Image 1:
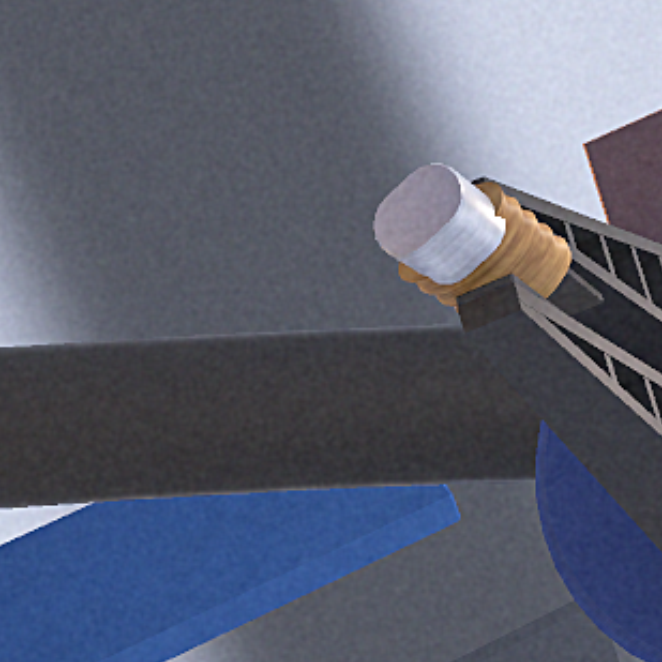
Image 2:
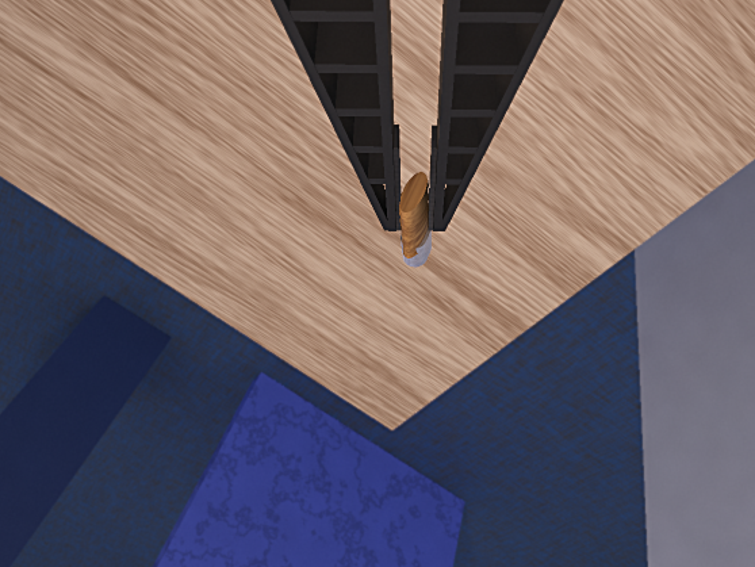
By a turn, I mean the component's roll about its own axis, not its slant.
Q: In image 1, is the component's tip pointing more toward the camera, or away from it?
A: toward
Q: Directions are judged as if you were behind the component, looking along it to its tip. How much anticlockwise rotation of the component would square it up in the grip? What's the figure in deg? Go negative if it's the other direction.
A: +21
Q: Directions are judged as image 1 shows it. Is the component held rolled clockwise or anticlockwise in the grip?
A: anticlockwise
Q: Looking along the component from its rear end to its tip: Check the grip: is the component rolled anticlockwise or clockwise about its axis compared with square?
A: clockwise
